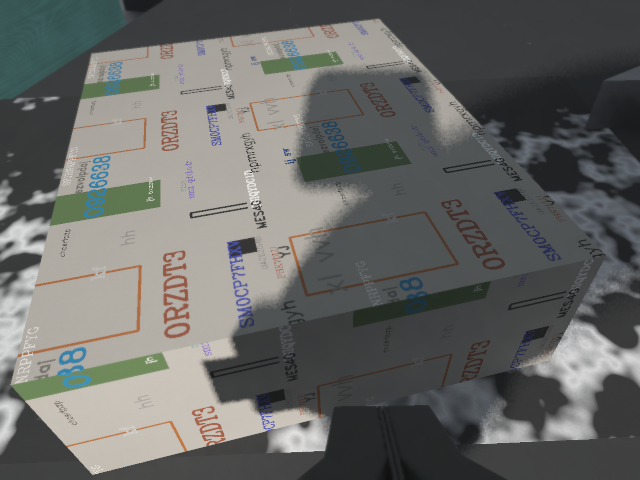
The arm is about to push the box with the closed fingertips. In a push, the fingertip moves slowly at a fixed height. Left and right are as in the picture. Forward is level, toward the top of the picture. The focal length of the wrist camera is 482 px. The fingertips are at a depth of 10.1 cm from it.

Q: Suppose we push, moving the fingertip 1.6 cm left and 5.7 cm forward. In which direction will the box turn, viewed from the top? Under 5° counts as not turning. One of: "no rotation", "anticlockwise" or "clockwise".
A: no rotation

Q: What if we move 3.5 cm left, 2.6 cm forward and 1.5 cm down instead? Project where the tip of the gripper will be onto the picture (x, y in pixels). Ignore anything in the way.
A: (242, 379)

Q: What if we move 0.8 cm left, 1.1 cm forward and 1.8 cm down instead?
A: (341, 436)

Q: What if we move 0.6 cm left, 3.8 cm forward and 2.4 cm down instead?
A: (345, 357)
